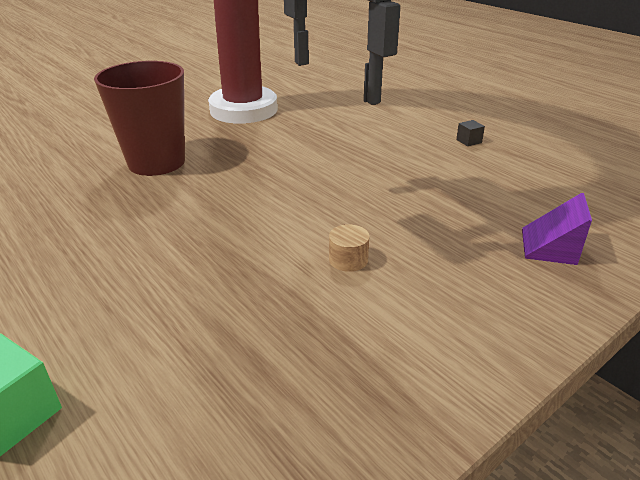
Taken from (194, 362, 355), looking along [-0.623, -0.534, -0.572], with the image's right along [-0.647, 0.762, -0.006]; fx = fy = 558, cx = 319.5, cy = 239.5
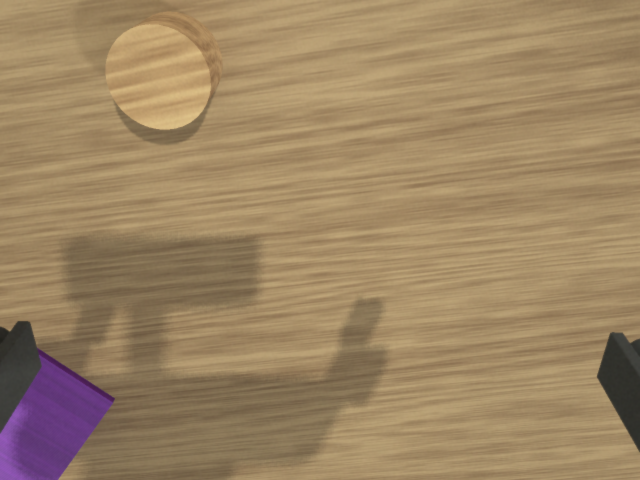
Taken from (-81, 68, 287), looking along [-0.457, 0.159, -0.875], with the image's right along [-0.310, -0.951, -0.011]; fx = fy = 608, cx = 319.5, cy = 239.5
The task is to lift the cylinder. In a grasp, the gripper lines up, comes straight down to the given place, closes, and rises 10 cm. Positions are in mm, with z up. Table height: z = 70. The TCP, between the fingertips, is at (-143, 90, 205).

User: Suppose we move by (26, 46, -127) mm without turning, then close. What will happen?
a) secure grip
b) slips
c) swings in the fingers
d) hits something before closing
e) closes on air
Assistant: a

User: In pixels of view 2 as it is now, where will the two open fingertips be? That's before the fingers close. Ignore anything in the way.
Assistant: (35, 85) and (313, 90)

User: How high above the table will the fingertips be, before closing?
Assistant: 9 mm

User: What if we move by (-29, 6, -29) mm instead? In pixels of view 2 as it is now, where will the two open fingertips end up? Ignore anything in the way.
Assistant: (132, 361) and (540, 369)

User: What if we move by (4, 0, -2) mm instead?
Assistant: (31, 319) and (595, 330)

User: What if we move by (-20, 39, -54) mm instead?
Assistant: (34, 306) and (385, 313)

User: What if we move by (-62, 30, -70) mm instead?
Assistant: (146, 373) and (442, 379)
